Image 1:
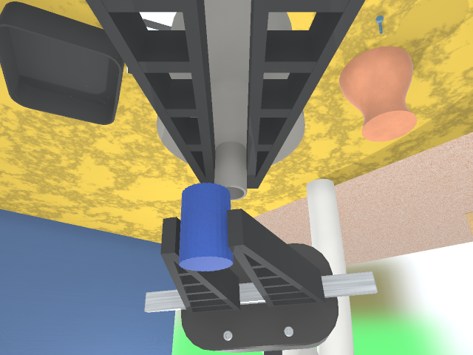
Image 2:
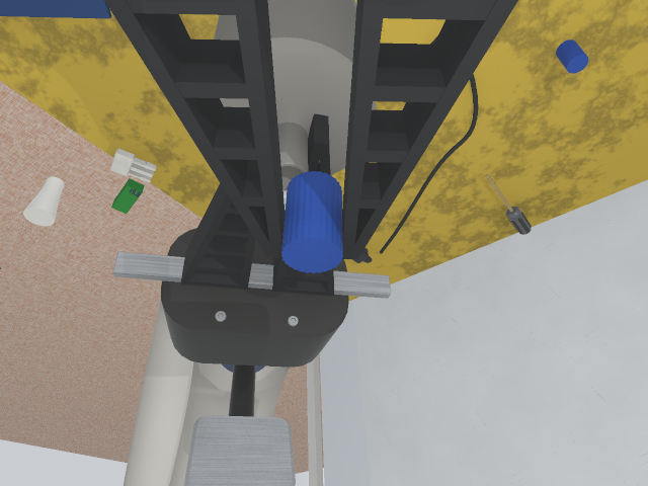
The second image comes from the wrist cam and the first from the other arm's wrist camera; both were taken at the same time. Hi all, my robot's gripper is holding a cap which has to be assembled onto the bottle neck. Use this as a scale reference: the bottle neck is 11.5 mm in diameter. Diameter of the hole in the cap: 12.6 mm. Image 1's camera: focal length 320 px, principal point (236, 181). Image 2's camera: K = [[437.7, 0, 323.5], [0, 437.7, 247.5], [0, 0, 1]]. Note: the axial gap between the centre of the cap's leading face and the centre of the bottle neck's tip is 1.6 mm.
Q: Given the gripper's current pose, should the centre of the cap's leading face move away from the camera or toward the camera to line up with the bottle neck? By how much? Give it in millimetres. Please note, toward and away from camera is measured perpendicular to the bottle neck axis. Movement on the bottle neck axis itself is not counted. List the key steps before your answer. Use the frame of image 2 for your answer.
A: Image 2: leading end at (314, 191), bottle neck at (288, 177)
Image 1: leading end at (206, 194), bottle neck at (230, 193)
Let g be the gap along the axis, d the offset away from image 2's camera, and s the offset to the right in image 2
s ≈ 7.6 mm
In image 2 it looks 3.6 mm out along the axis: 0.7 g + 0.71 d - 0.03 s = 3.6
In image 1 it looks 0.4 mm out along the axis: 0.89 g - 0.45 d + 0.09 s = 0.4
Solving: g = 1.6 mm, d = 3.8 mm
Answer: Toward, 3.8 mm
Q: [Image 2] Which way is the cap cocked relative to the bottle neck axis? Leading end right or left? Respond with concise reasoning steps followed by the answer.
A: Leading end at (314, 191)
20 mm back along its center line: (312, 244)
If it were straight, that would be at (316, 245)
The difference has a component of 3.4 px left
At about 3.7 px/mm, that's 3.4 / 3.7 = 0.9 mm
Its rear end leans asin(0.9 / 20) = 3° that way, so its leading end points right
Answer: Right
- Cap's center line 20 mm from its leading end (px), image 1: (206, 252)
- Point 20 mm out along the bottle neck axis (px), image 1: (230, 249)
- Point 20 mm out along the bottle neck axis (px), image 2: (287, 231)
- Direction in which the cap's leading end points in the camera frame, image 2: [0.01, -0.80, 0.59]
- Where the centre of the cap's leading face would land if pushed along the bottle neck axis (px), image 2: (314, 187)
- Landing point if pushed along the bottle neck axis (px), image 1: (206, 190)
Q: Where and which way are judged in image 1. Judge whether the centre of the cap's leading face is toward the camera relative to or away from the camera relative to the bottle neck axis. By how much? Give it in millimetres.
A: Toward, 1.9 mm
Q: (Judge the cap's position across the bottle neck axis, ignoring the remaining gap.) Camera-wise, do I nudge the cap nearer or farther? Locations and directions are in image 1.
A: farther
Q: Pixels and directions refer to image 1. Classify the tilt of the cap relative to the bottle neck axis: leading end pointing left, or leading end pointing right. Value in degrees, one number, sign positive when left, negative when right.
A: 3
